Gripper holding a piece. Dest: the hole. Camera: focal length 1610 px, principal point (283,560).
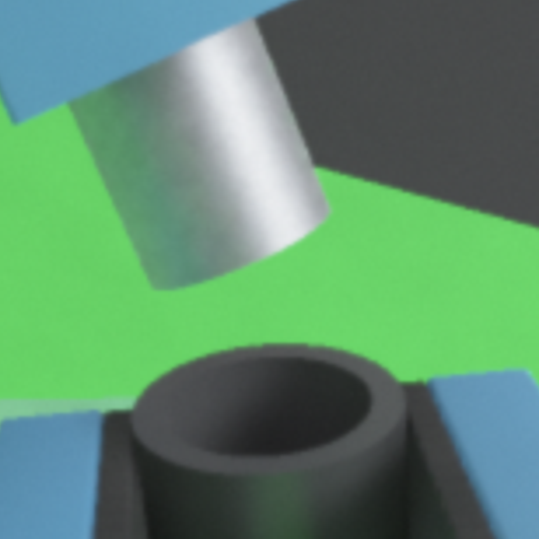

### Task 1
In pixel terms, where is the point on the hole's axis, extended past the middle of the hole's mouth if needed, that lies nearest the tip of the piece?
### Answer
(260,309)
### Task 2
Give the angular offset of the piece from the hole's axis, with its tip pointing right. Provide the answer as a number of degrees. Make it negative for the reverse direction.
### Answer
18
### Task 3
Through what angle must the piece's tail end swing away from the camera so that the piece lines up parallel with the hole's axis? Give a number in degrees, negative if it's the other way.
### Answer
-11
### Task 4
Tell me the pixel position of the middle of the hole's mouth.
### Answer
(267,404)
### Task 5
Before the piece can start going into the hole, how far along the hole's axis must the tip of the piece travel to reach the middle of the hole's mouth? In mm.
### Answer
7.5 mm
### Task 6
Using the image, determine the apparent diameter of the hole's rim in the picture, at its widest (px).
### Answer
209 px
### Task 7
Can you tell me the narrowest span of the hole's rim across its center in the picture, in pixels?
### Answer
99 px
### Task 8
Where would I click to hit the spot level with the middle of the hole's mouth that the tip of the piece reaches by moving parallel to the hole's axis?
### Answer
(247,336)
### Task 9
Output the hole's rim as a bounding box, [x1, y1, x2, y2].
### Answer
[164, 356, 372, 457]
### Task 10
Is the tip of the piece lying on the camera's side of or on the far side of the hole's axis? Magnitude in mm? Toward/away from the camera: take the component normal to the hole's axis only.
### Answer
Far side, 11.4 mm
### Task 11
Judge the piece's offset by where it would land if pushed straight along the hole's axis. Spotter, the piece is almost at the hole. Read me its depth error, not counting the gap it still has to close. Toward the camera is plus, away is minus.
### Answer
-11.4 mm
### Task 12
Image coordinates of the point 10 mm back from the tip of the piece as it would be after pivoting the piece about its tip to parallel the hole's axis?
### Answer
(228,117)
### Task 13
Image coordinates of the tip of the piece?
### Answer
(239,247)
